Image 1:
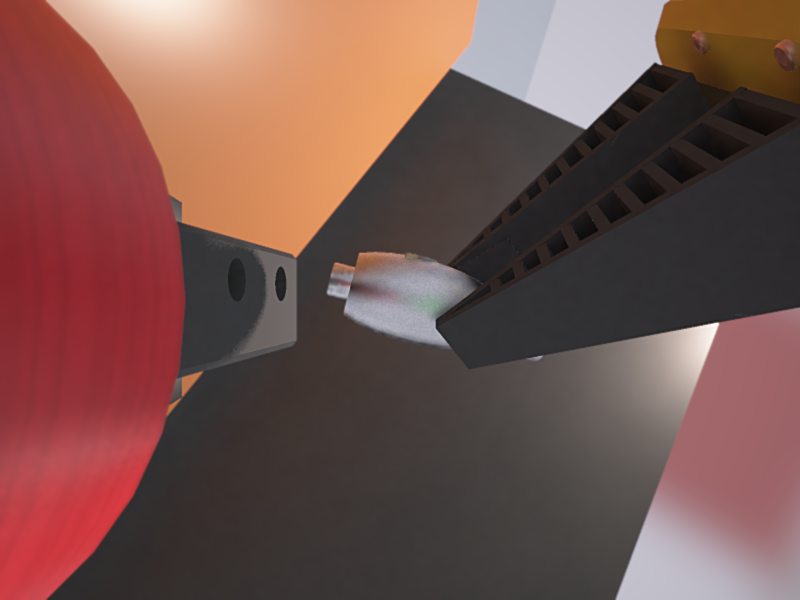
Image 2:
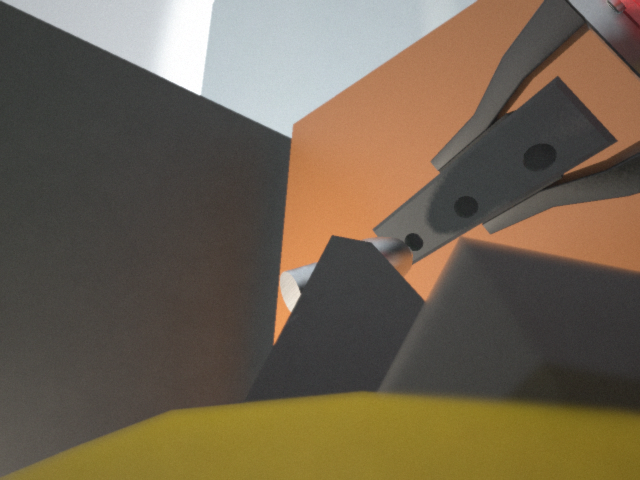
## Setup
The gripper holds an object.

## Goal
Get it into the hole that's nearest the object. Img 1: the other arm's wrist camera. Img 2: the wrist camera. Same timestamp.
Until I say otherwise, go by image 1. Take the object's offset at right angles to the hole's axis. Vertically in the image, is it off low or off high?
High

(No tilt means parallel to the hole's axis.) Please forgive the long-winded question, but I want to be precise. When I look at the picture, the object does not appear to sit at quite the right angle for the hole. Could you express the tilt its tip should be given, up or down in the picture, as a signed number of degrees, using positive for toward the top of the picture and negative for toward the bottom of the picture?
-15°

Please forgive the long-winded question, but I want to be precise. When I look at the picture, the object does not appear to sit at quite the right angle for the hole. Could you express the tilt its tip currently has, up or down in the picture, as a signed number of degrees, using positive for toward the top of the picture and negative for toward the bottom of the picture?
+15°

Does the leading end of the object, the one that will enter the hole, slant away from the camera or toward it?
toward

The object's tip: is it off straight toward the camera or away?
Toward, by 10°.
